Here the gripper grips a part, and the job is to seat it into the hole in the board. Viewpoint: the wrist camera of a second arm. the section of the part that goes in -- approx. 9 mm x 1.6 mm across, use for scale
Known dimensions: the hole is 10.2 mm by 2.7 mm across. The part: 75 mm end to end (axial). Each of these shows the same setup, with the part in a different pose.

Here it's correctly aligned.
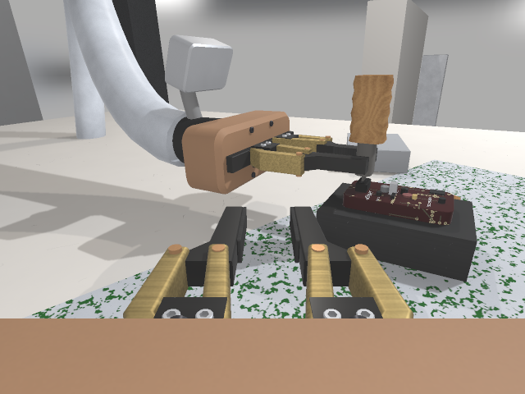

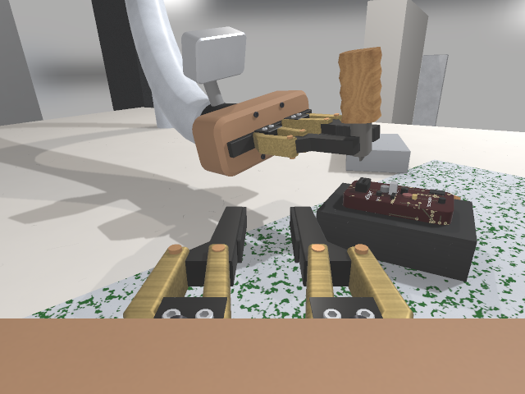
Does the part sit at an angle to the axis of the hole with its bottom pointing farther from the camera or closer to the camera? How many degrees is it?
Farther, 6°

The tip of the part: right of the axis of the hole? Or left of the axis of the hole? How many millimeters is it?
Left, 3 mm
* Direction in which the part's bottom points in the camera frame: [0.15, 0.88, 0.45]

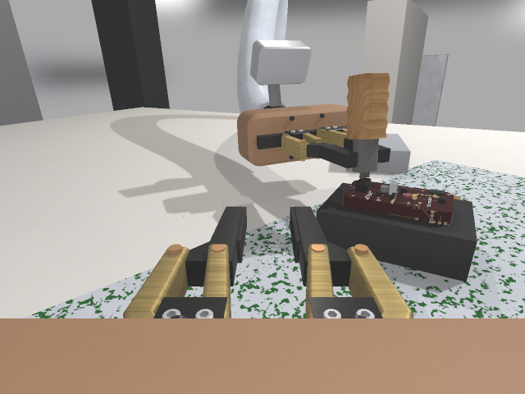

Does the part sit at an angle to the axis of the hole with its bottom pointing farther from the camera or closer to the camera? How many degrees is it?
Closer, 7°

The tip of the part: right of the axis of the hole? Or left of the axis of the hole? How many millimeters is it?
0 mm
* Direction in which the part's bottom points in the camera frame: [0.04, 0.96, 0.26]

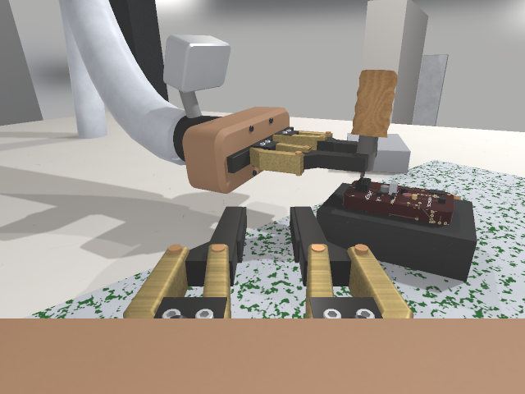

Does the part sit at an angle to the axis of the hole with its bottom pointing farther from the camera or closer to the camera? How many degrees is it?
Closer, 11°

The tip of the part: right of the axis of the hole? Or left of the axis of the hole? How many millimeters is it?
Left, 1 mm
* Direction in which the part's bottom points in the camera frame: [-0.10, 0.97, 0.22]

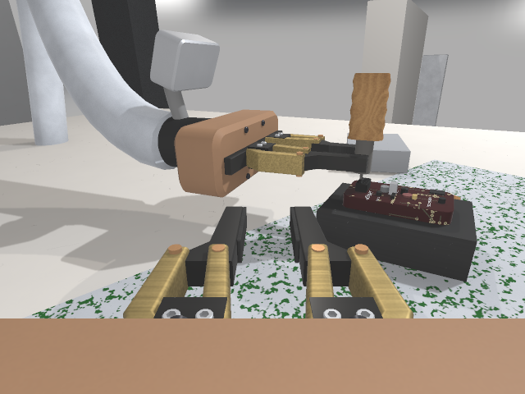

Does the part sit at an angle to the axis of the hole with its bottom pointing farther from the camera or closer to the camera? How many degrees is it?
Closer, 4°

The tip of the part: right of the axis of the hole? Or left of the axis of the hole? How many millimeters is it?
Left, 2 mm
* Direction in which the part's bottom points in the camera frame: [-0.01, 0.94, 0.33]

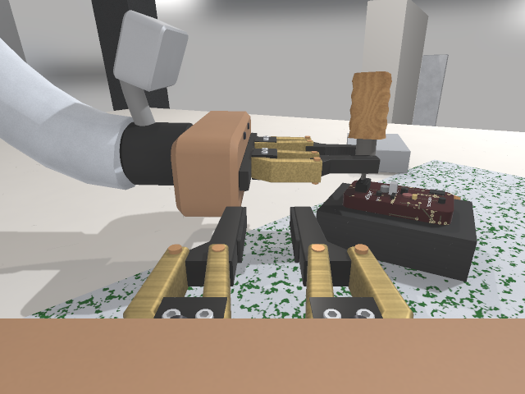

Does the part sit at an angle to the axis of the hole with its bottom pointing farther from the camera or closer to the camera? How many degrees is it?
Closer, 8°

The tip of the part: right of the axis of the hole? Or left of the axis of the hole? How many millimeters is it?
0 mm
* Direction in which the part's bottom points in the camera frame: [-0.01, 0.97, 0.26]
